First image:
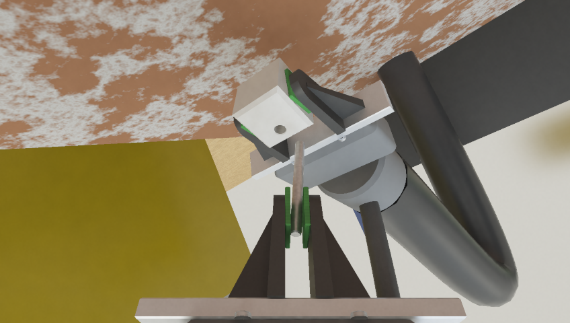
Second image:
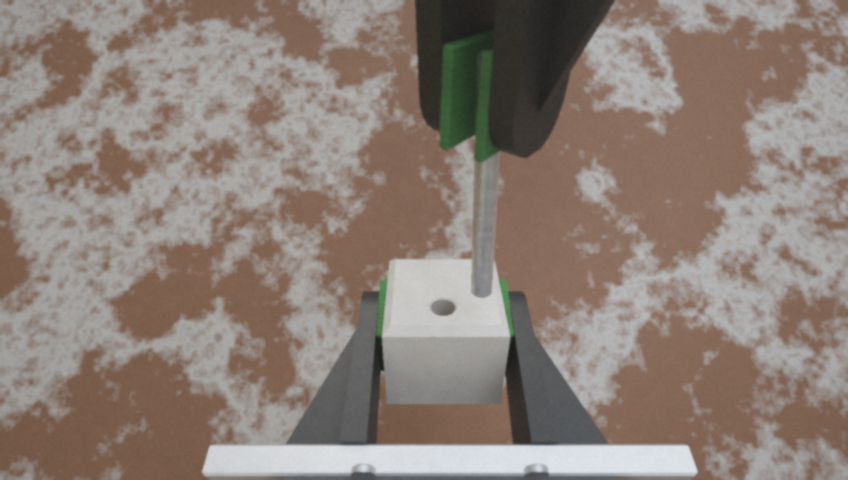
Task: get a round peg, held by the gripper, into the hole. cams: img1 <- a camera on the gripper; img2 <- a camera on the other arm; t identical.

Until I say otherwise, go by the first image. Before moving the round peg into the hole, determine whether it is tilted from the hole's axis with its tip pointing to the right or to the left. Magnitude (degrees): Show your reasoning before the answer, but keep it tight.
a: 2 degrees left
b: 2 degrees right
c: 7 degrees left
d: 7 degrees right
Tip at [300, 143]
50 mm back along its center line: [295, 234]
If it were straight, that would be at [301, 234]
The difference has a component of 5.5 px to the left
At about 2.59 px/mm, that's 5.5 / 2.59 = 2.1 mm
Its rear end leans asin(2.1 / 50) = 2° that way, so its tip points to the right
Answer: b

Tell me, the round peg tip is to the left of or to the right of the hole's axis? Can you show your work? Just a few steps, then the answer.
Tip at [300, 143], hole at [280, 130]
Gap along the axis ≈ 9.5 mm
Pushed straight in, it lands at [299, 130]
Its miss has a component of 19.8 px to the right
Scale that way ≈ 1.96 px/mm
Offset = 19.8 / 1.96 = 10.1 mm
Answer: Right
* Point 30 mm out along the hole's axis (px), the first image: [277, 175]
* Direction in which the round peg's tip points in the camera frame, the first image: [0.07, -0.74, 0.67]
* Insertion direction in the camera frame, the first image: [0.02, -0.74, 0.67]
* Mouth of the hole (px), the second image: [442, 306]
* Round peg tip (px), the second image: [481, 292]
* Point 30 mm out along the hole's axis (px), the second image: [446, 197]
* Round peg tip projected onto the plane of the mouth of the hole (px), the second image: [478, 324]
